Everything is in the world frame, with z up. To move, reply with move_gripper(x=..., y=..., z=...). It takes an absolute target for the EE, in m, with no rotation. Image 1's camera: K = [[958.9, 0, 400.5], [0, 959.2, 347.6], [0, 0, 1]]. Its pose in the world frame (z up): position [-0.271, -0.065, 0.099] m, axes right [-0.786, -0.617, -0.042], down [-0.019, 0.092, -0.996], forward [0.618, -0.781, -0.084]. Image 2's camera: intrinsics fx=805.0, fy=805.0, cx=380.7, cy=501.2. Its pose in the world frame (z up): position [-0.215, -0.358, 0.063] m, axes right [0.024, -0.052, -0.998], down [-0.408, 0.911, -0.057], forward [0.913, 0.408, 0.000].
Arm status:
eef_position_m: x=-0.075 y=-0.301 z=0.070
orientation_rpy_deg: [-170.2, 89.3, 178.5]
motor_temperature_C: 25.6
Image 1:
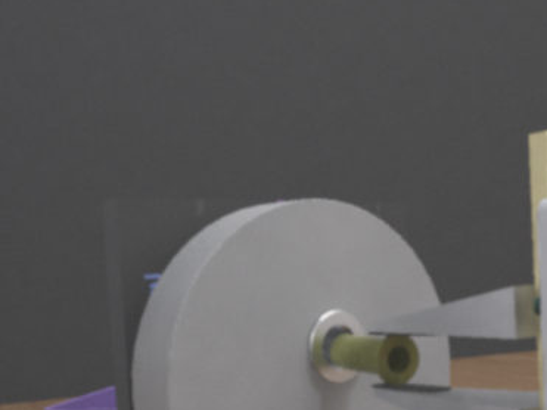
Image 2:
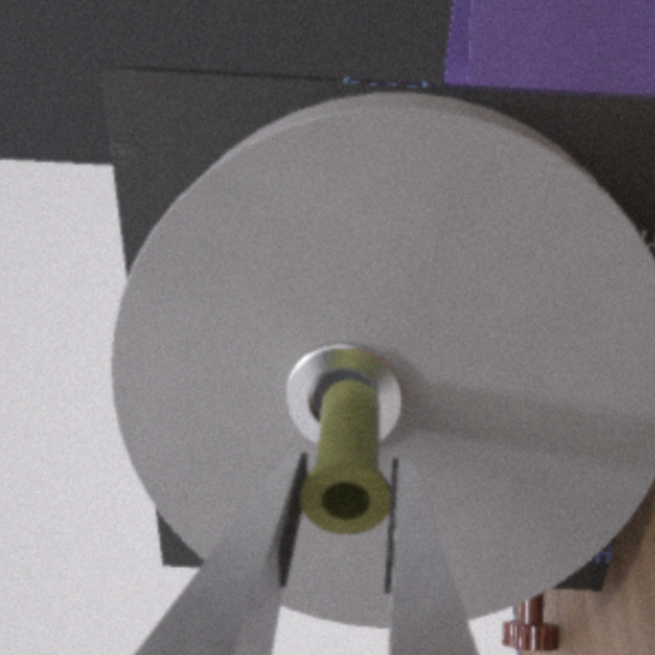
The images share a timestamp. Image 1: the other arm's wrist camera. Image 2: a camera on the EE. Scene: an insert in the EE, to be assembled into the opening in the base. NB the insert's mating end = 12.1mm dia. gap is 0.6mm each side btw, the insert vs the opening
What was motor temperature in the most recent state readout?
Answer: 25.6 C

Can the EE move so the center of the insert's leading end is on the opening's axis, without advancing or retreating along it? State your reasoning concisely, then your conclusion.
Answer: Now at x=-0.075 y=-0.301 z=0.070
Move by x=0.000 y=0.000 z=0.002
x: -0.075 + 0.000 = -0.075
y: -0.301 + 0.000 = -0.301
z: 0.070 + 0.002 = 0.072
=> move_gripper(x=-0.075, y=-0.301, z=0.072)

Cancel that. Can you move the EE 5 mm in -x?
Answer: move_gripper(x=-0.080, y=-0.301, z=0.070)
